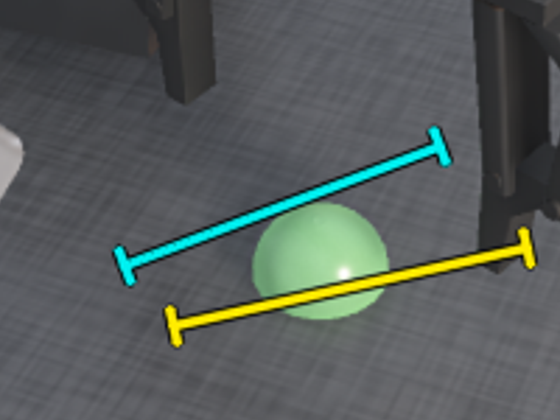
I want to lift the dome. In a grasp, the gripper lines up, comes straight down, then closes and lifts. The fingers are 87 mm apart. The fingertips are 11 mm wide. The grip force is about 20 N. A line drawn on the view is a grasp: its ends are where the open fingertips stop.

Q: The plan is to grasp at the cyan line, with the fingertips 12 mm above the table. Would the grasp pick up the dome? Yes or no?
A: No
